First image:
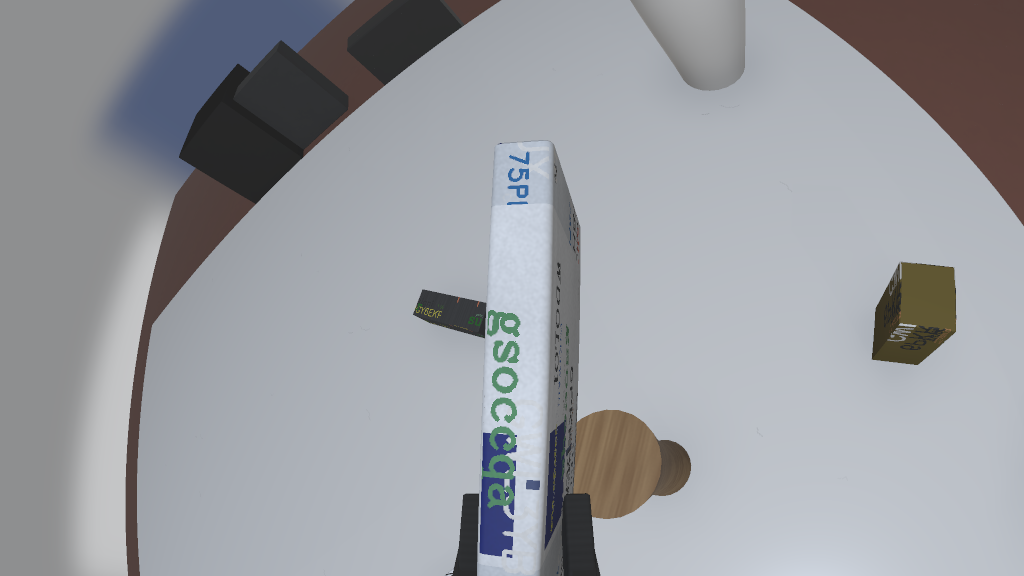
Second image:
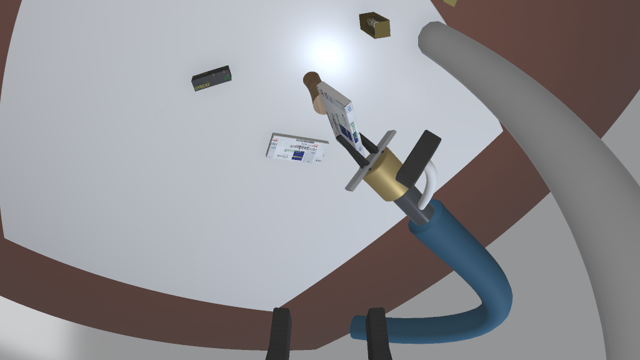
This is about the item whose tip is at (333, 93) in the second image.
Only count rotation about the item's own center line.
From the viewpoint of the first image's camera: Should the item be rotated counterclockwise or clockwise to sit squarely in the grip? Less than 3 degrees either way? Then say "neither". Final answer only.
clockwise
